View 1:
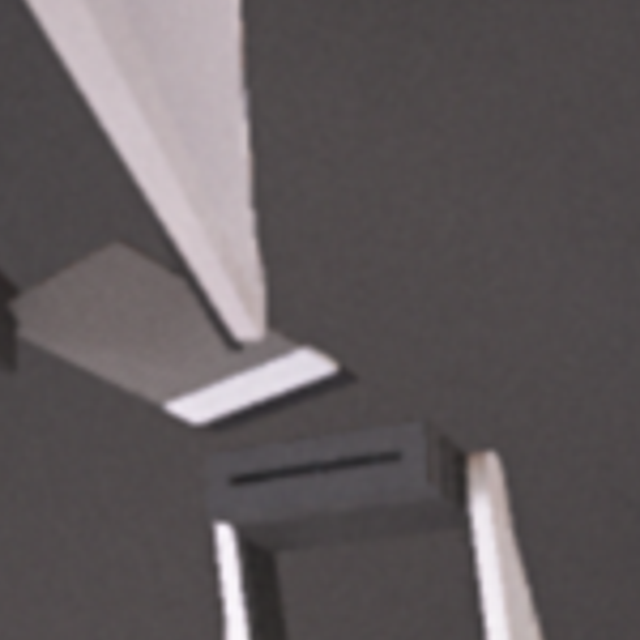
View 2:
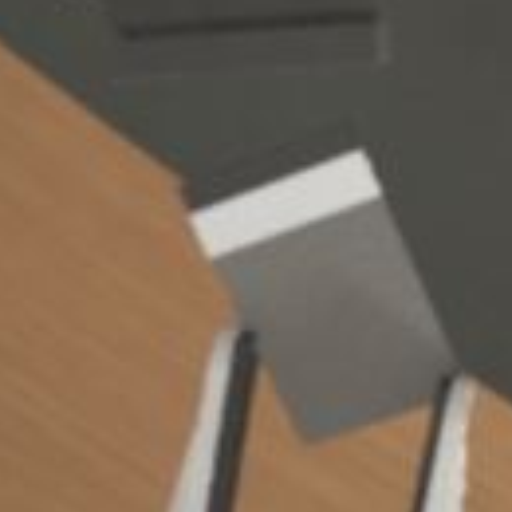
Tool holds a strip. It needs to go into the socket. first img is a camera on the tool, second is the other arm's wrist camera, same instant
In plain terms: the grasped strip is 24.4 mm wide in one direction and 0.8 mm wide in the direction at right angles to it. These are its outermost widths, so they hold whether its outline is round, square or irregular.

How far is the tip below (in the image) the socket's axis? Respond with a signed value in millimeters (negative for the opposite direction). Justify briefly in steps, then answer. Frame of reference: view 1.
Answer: Tip at (284, 406), socket at (313, 467)
Gap along the axis ≈ 10.8 mm
Pushed straight in, it lands at (317, 432)
Its miss has a component of 35.3 px toward the top of the picture
Scale that way ≈ 7.02 px/mm
Offset = 35.3 / 7.02 = 5.0 mm
Answer: -5.0
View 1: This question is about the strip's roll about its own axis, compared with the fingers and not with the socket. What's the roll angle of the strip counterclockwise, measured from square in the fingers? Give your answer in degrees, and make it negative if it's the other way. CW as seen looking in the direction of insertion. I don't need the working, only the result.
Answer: -4
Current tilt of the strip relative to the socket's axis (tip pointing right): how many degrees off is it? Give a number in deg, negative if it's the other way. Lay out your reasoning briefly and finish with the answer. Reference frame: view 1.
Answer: Tip at (284, 406)
30 mm back along its center line: (109, 312)
If it were straight, that would be at (170, 316)
The difference has a component of 71.9 px left
At about 7.73 px/mm, that's 71.9 / 7.73 = 9.3 mm
Its rear end leans asin(9.3 / 30) = 18° that way, so its tip points right
Answer: 18
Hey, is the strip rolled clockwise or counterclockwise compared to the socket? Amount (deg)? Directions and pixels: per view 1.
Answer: 1 deg counterclockwise
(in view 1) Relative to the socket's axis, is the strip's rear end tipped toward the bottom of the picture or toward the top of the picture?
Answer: Up
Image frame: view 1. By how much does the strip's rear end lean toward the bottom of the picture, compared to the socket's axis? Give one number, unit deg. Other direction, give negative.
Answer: -5
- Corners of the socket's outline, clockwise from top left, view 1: (230, 475), (400, 449), (400, 459), (230, 485)
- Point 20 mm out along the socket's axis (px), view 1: (247, 421)
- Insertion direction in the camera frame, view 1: [0.29, 0.28, 0.91]
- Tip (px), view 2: (261, 154)
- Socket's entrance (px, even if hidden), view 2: (250, 71)
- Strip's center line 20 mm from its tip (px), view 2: (324, 295)
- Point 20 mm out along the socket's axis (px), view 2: (264, 234)
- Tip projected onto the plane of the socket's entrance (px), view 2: (254, 68)
